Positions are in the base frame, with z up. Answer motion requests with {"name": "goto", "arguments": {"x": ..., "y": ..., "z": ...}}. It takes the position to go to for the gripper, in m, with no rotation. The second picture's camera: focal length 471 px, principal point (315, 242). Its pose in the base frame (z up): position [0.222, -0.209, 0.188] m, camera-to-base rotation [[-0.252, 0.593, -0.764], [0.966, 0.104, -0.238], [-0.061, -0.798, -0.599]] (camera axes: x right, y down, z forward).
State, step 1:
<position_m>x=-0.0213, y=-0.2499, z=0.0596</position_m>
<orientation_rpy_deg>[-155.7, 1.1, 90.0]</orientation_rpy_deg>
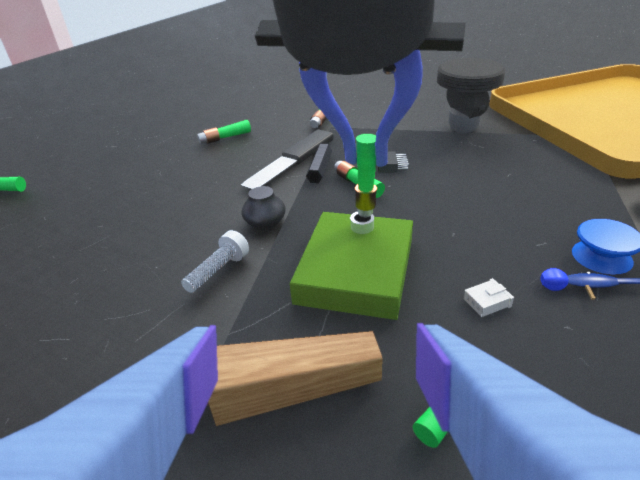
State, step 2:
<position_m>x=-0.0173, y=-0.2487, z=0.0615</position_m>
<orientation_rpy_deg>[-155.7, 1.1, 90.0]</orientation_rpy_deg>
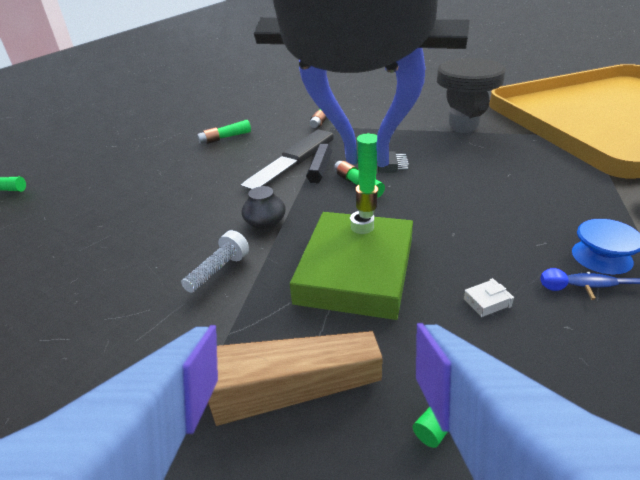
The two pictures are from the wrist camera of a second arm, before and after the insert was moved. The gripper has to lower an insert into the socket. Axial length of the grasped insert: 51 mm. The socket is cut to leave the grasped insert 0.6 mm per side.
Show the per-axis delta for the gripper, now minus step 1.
x=0.0040, y=0.0012, z=0.0019

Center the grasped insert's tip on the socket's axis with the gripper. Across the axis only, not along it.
{"name": "goto", "arguments": {"x": -0.0169, "y": -0.2510, "z": 0.0615}}
